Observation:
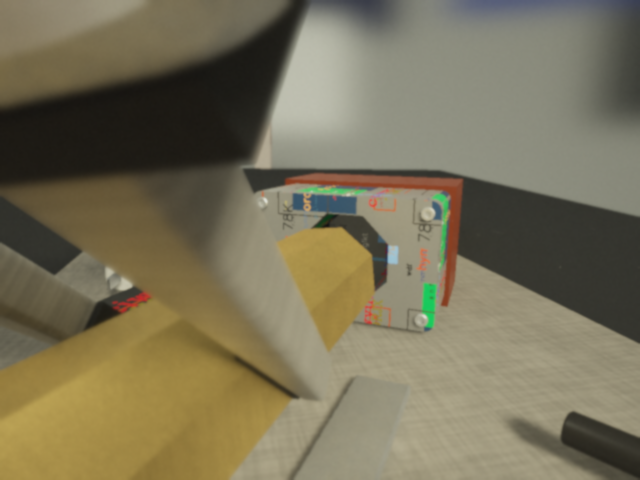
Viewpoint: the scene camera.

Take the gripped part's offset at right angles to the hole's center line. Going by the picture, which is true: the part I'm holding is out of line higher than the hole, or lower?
lower
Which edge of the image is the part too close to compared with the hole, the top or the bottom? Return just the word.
bottom
